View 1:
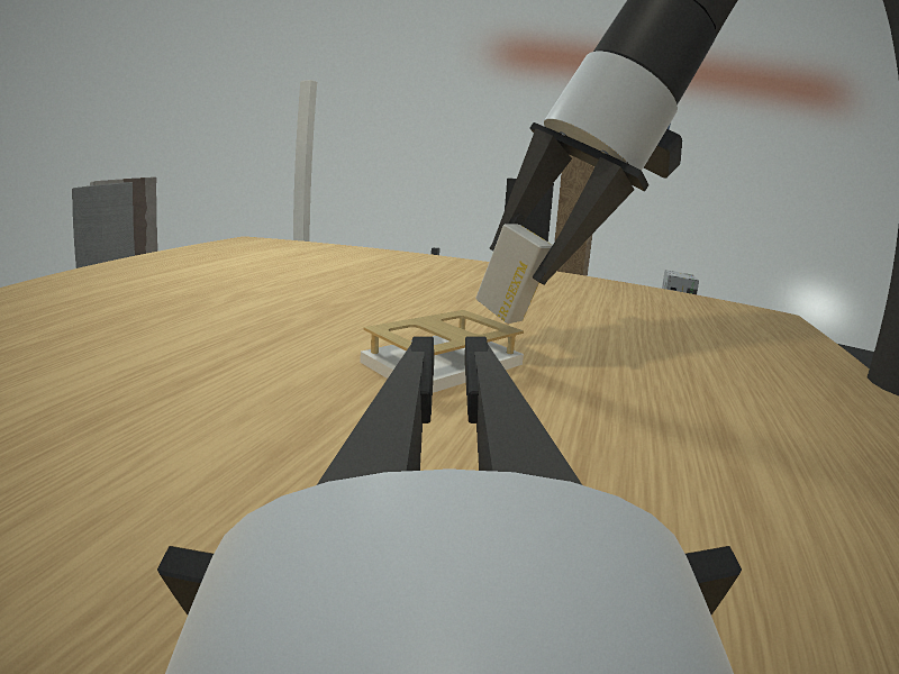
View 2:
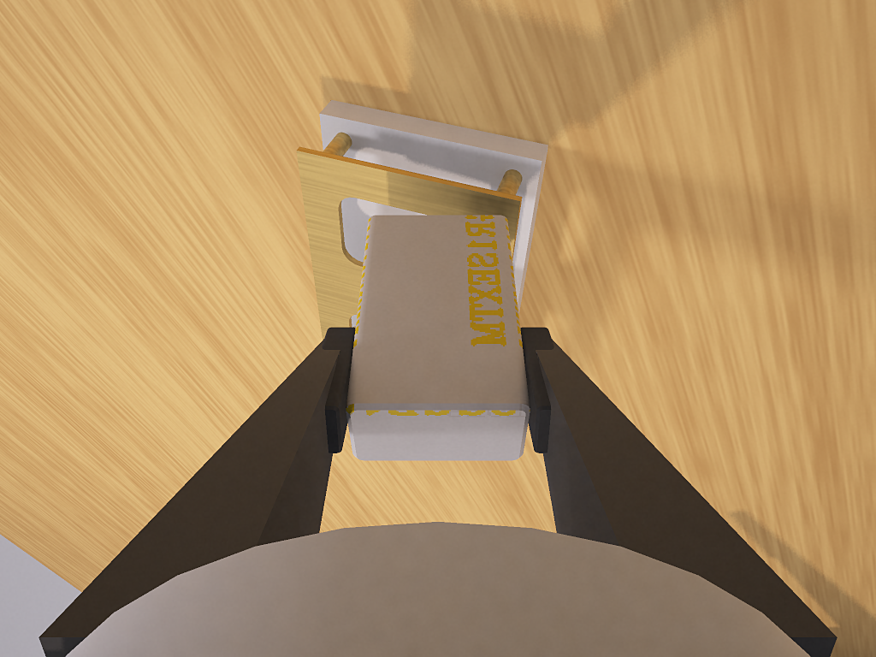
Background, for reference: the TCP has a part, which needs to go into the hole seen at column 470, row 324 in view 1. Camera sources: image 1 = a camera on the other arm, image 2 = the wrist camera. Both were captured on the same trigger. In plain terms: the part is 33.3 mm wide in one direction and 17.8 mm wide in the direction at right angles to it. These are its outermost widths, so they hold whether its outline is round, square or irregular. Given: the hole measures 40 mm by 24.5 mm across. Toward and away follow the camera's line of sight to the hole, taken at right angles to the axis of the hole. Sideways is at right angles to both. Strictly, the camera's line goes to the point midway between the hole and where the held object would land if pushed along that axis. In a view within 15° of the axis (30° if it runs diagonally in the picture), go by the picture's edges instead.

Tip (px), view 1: (498, 310)
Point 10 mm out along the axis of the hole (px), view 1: (471, 310)
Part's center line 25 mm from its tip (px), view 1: (511, 278)
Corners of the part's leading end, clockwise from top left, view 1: (475, 299), (490, 297), (522, 321), (507, 324)
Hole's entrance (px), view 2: (406, 245)
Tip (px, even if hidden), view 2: (438, 242)
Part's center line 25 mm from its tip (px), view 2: (438, 313)
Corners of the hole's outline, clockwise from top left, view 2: (336, 193), (479, 227), (472, 295), (343, 261)
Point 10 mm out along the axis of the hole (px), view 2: (393, 268)
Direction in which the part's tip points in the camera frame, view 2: [0.00, -0.72, 0.70]
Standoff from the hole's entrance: 11.6 mm
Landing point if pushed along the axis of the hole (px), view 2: (452, 215)
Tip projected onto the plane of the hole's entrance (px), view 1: (497, 326)

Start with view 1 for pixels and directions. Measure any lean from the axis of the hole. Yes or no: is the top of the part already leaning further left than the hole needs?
no

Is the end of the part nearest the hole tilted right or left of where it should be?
left

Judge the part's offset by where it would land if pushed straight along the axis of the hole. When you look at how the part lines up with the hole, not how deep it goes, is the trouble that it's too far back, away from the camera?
Yes

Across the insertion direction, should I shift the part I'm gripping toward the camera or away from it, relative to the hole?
I should shift it toward the camera.

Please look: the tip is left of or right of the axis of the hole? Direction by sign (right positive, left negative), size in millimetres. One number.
18.8

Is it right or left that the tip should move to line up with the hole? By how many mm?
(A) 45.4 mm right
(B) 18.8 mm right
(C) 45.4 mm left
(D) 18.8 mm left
D

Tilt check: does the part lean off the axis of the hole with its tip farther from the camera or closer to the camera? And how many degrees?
12° farther

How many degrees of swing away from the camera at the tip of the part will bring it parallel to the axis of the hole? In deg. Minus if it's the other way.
-12

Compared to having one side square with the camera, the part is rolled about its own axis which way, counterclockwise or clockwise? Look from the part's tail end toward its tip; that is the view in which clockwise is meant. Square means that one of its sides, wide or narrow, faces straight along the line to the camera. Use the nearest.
Clockwise

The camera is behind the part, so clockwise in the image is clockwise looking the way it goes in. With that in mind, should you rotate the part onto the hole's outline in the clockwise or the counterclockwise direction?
Rotate it in the clockwise direction.

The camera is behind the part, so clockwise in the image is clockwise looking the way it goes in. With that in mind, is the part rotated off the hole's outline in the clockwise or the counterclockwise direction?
It's rotated off in the counterclockwise direction.
